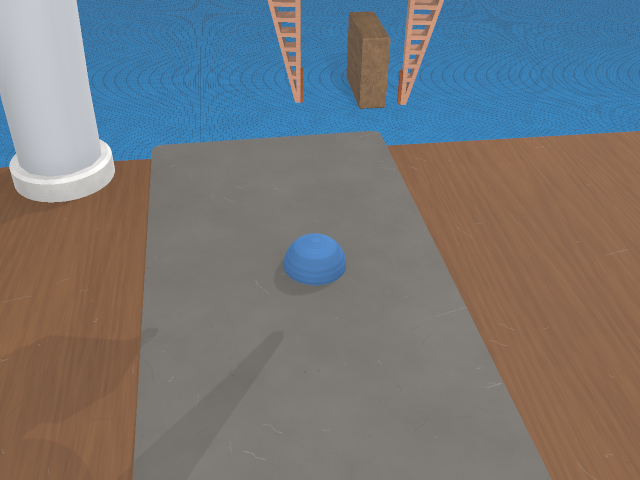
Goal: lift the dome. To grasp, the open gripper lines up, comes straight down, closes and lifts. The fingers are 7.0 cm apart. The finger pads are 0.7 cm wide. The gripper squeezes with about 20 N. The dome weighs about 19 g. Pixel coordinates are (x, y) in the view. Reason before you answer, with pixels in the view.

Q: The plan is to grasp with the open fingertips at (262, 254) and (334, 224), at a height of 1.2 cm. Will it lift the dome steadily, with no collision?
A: Way in: clear.
The fingers overlap it by 0.4 cm from their tips.
They only catch its edge, so the first finger pushes it aside.
Answer: No.
